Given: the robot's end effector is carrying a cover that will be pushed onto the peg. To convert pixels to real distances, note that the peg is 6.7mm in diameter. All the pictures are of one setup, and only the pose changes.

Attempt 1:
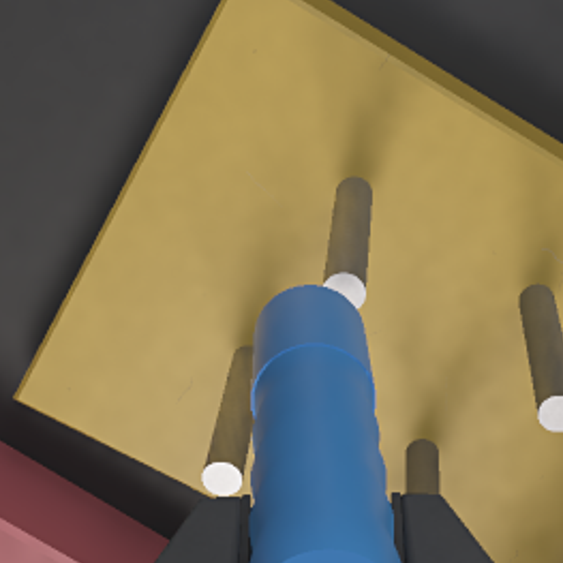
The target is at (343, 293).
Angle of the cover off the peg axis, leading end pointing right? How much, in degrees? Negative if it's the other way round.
-5

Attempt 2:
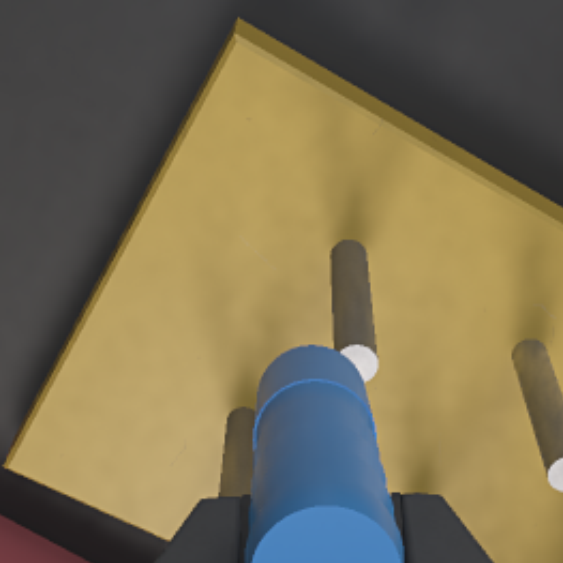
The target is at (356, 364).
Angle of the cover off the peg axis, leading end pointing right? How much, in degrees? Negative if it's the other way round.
-2

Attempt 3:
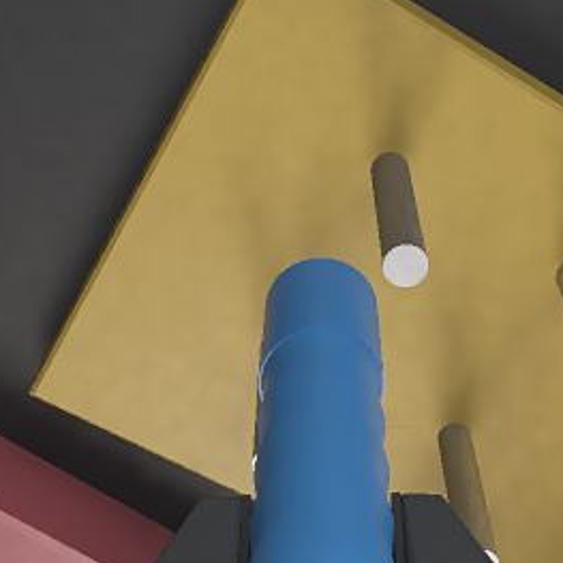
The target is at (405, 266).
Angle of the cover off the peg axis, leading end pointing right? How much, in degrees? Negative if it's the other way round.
+1

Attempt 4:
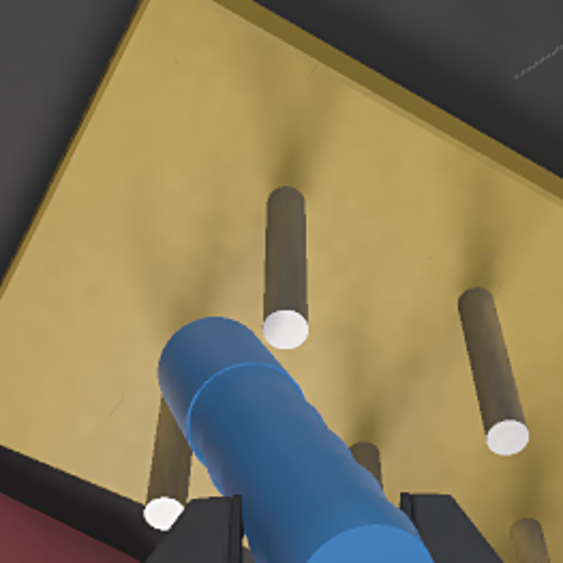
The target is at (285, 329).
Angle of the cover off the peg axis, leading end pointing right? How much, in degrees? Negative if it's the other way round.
-14

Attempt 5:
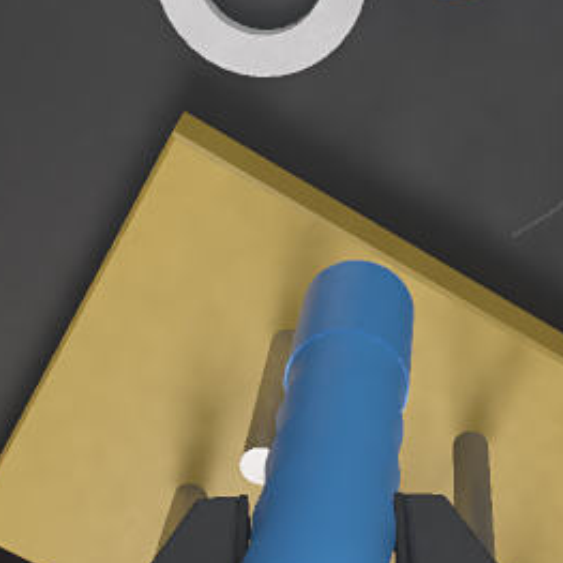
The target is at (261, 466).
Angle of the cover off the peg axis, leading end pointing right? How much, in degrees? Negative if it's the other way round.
+1
